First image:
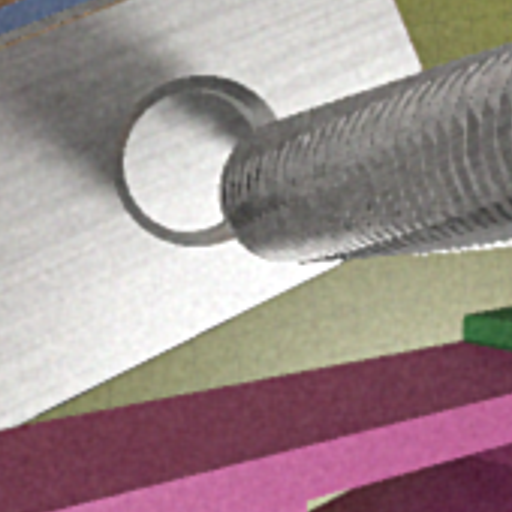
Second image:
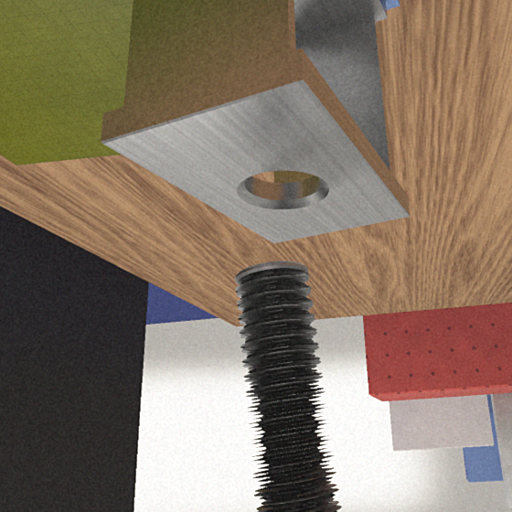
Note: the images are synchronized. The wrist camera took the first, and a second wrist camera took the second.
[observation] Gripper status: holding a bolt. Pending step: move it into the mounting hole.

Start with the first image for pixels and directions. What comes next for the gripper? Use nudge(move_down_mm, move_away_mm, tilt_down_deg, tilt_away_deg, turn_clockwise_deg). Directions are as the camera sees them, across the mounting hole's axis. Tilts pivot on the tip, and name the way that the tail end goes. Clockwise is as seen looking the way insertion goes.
nudge(-3.3, -6.6, 5, 1, 0)
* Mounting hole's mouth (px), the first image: (202, 160)
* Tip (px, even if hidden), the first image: (289, 191)
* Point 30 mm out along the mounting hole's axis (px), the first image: (264, 164)
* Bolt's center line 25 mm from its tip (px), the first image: (352, 178)
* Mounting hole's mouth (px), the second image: (283, 191)
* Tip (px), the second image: (271, 272)
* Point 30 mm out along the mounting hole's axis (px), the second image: (286, 302)
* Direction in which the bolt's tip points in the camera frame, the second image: [-0.15, -0.93, 0.33]
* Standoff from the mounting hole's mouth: 20 mm
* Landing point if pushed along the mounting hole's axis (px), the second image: (270, 201)
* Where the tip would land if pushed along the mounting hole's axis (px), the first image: (246, 187)
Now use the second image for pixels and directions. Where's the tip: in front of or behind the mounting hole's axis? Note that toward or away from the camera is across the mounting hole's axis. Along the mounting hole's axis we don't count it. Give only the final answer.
Behind
